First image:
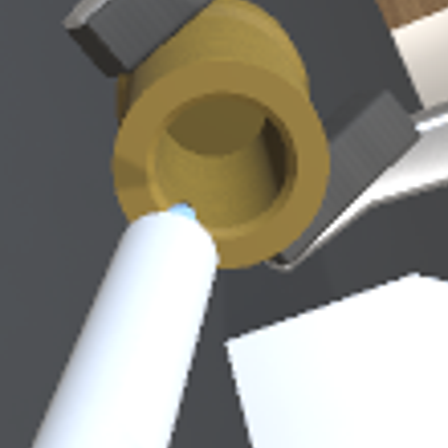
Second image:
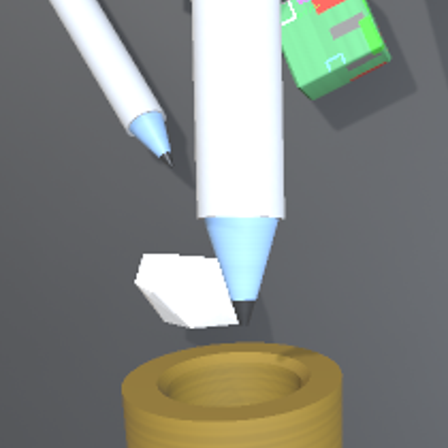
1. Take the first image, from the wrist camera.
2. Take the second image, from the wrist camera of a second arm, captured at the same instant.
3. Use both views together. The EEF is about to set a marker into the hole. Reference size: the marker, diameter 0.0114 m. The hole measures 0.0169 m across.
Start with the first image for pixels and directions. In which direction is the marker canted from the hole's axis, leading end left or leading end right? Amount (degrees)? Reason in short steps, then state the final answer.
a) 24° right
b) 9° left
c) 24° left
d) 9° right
Leading end at (185, 205)
50 mm back along its center line: (105, 435)
If it were straight, that would be at (189, 354)
The difference has a component of 87.4 px left
At about 11.3 px/mm, that's 87.4 / 11.3 = 7.7 mm
Its tail end leans asin(7.7 / 50) = 9° that way, so its leading end points right
Final answer: d
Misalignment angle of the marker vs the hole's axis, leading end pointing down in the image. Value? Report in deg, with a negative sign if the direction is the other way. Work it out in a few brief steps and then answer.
Leading end at (185, 205)
50 mm back along its center line: (105, 435)
If it were straight, that would be at (189, 354)
The difference has a component of 81.7 px down in the image
At about 10.47 px/mm, that's 81.7 / 10.47 = 7.8 mm
Its tail end leans asin(7.8 / 50) = 9° that way, so its leading end points up in the image
Final answer: -9
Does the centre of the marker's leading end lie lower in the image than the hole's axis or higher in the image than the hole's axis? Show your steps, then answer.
Leading end at (185, 205), hole at (222, 166)
Gap along the axis ≈ 4.9 mm
Pushed straight in, it lands at (185, 195)
Its miss has a component of 27.5 px down in the image
Scale that way ≈ 7.62 px/mm
Offset = 27.5 / 7.62 = 3.6 mm
Final answer: Lower
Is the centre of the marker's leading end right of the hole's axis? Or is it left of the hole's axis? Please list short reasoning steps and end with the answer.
Leading end at (185, 205), hole at (222, 166)
Gap along the axis ≈ 4.9 mm
Pushed straight in, it lands at (185, 195)
Its miss has a component of 37.6 px left
Scale that way ≈ 7.92 px/mm
Offset = 37.6 / 7.92 = 4.7 mm
Final answer: Left
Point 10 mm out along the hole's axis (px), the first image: (225, 186)
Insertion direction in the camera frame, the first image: [-0.14, -0.20, 0.97]
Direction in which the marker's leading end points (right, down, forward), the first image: [0.02, -0.35, 0.94]
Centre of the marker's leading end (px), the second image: (243, 326)
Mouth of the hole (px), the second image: (235, 376)
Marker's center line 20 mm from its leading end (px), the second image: (240, 176)
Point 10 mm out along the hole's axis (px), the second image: (231, 301)
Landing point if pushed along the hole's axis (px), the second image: (245, 360)
